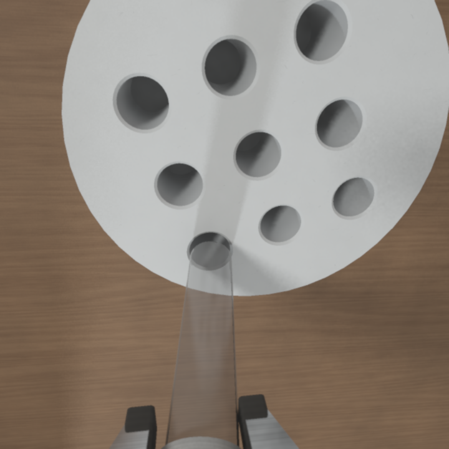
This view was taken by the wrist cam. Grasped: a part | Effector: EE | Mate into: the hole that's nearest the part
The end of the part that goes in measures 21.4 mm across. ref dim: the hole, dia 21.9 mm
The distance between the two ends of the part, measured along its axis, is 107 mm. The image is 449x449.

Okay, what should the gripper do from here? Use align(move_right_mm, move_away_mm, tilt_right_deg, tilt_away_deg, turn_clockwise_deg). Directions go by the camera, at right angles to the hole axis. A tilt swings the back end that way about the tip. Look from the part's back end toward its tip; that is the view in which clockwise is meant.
align(0.0, 0.0, 6, -2, 0)
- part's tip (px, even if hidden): (210, 257)
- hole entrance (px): (210, 251)
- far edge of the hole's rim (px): (212, 268)
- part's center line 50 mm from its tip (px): (207, 332)
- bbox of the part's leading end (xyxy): [192, 241, 229, 272]
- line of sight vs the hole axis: 32.3°
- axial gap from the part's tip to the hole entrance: 5.7 mm
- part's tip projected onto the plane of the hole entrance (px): (210, 251)
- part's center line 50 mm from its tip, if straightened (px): (220, 327)
